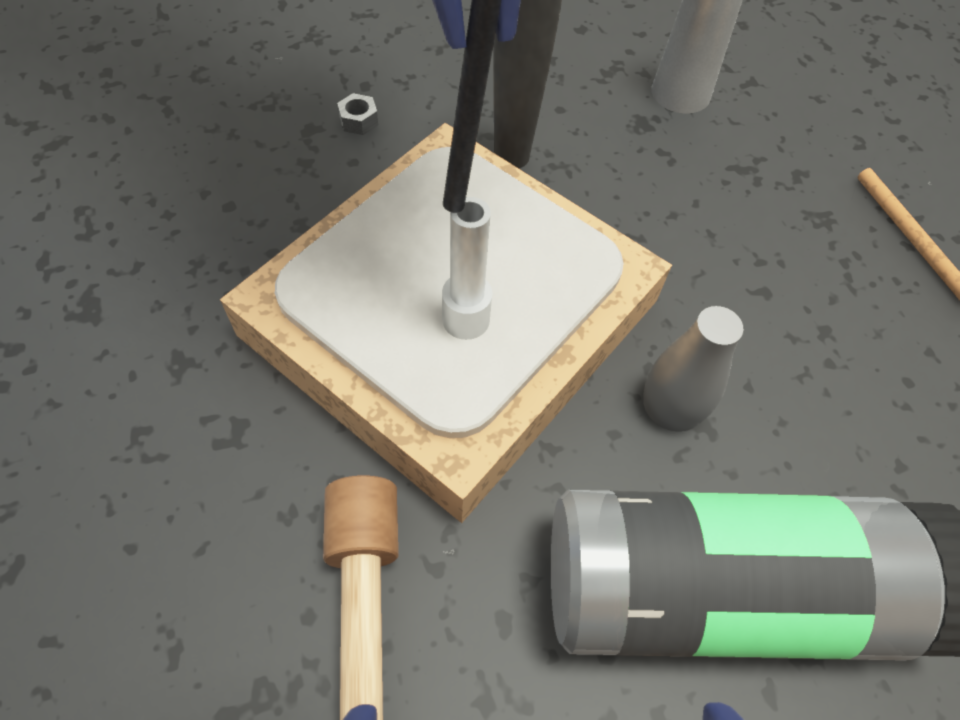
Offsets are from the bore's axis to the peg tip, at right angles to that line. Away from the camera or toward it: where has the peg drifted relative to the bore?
Away from it
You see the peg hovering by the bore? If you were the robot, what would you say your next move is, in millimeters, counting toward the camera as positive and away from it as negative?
+1.3 mm
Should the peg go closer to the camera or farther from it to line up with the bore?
Closer
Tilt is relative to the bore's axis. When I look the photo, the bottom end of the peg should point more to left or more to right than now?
right
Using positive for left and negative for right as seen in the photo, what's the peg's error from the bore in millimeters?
+3.8 mm
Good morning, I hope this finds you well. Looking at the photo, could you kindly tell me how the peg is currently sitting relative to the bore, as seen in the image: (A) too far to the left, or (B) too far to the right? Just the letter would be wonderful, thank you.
A
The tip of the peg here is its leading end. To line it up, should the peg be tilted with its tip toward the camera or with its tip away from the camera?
Tilt it 2° with its tip away from the camera.
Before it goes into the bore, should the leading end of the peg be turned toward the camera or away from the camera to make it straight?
away
